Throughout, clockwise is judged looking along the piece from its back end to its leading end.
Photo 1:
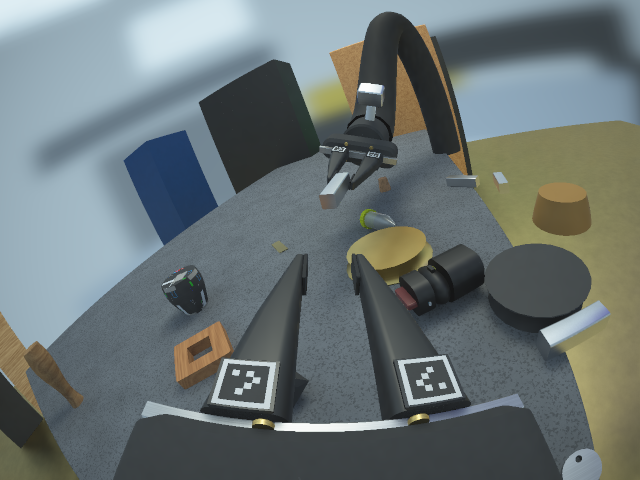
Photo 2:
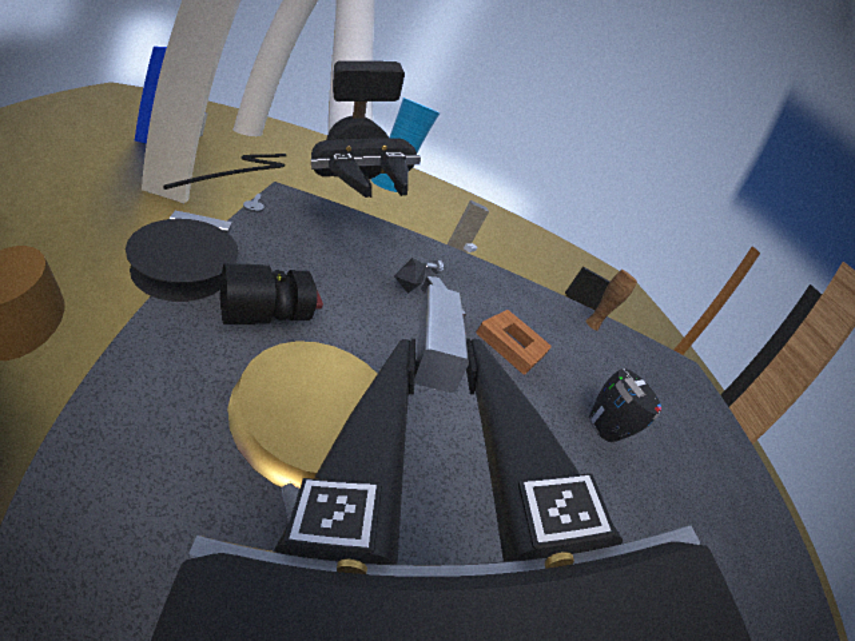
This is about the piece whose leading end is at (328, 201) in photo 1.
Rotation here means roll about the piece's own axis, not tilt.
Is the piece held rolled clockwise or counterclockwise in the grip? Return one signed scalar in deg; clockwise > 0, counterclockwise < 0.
+17

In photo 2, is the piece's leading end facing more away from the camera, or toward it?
away
